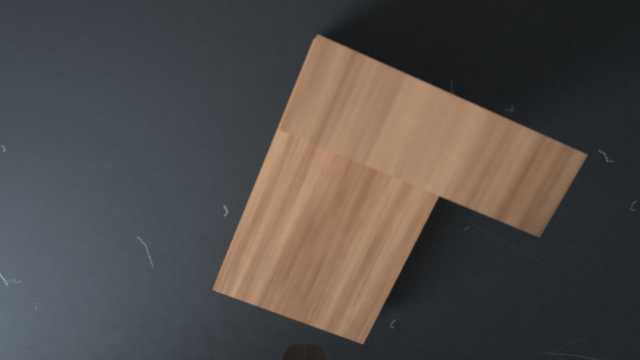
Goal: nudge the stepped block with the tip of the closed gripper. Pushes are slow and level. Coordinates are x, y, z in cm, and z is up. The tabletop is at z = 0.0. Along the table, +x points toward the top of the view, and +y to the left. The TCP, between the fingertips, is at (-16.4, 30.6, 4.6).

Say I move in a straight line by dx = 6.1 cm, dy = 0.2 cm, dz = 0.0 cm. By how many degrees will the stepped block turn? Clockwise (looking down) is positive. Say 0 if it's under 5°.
16
